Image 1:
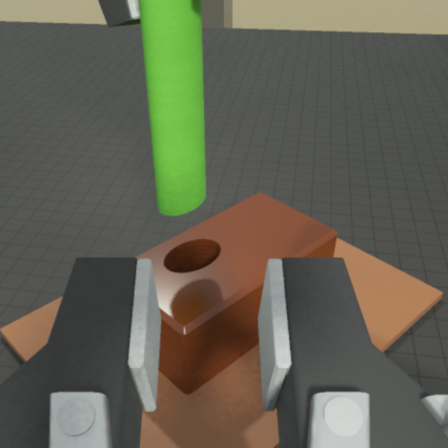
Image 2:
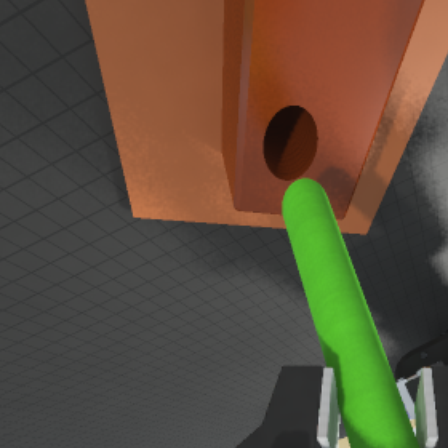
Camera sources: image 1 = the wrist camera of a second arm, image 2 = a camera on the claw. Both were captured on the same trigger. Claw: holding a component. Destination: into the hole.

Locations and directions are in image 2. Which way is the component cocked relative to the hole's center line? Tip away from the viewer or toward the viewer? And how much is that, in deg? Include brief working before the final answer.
If it were straight, the component would be seen about 42° from end-on
It's seen about 42° from end-on
Its back end leans 42 - 42 = 0°
Answer: 0 deg
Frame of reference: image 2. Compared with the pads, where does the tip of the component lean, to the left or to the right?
Left
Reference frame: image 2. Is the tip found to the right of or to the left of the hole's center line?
Left
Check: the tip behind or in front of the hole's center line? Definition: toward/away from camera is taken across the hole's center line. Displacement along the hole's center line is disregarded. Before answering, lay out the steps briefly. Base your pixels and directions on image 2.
Image 2: tip at (306,210), hole at (290,146)
Image 1: tip at (182,199), hole at (192,255)
Let g be the gap along the axis, d the offset away from image 2's camera, and s the offset to the right in image 2
s ≈ -1.9 mm
In image 2 it looks 17.5 mm out along the axis: 0.56 g + 0.83 d + 0.01 s = 17.5
In image 1 it looks 20.5 mm out along the axis: 0.79 g - 0.56 d - 0.24 s = 20.5
Solving: g = 27.3 mm, d = 2.7 mm
Answer: Behind
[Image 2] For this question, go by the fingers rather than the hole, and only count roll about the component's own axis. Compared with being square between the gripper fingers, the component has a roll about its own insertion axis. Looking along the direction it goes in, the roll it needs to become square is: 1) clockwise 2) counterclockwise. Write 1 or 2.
2
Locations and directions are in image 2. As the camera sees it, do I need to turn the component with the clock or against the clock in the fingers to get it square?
against
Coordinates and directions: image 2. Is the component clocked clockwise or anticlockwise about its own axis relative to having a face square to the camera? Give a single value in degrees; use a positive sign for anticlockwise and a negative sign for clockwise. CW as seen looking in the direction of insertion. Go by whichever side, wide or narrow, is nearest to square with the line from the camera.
-10
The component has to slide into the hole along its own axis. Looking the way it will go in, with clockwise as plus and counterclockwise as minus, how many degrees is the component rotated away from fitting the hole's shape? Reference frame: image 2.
-17°
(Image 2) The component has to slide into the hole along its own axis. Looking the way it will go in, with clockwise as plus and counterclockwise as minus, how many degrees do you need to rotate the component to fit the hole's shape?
+17°
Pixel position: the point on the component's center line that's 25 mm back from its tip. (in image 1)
(178,136)
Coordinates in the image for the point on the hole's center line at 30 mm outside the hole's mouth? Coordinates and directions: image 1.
(189,190)
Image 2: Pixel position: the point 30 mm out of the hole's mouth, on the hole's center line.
(312,208)
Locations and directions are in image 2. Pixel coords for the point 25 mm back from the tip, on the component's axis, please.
(326,271)
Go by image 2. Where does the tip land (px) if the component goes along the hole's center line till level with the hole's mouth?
(287,155)
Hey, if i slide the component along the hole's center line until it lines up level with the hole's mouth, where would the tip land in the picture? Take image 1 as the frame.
(185,258)
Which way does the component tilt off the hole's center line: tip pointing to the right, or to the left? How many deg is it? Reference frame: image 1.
0 deg
